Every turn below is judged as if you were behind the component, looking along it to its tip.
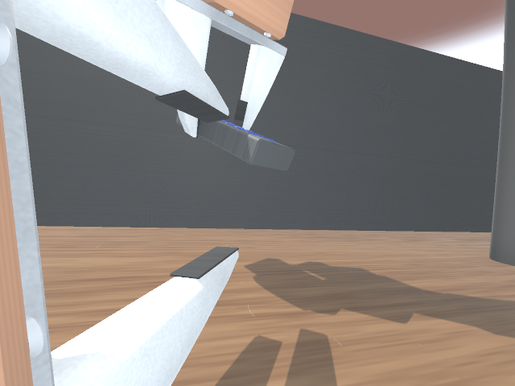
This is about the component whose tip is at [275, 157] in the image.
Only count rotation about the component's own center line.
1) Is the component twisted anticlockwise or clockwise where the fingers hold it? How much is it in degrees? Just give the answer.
9° anticlockwise
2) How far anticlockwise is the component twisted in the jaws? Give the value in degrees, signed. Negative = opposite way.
9
